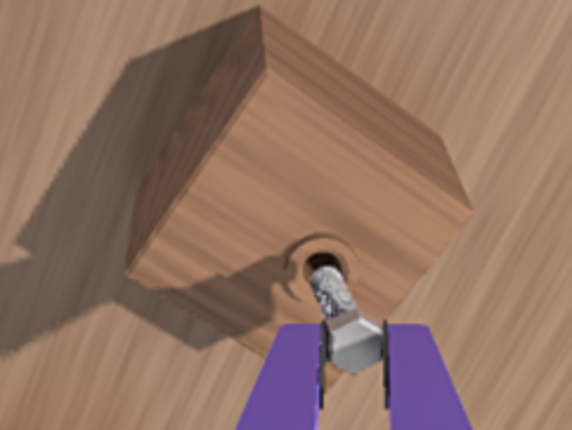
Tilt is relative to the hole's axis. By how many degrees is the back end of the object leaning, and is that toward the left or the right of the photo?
7°, toward the right.

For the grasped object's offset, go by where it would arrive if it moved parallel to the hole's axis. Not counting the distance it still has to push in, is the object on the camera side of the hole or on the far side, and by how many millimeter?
On the camera side, 3.1 mm.

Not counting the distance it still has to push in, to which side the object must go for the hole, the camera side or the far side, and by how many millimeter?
To the far side, 3.1 mm.
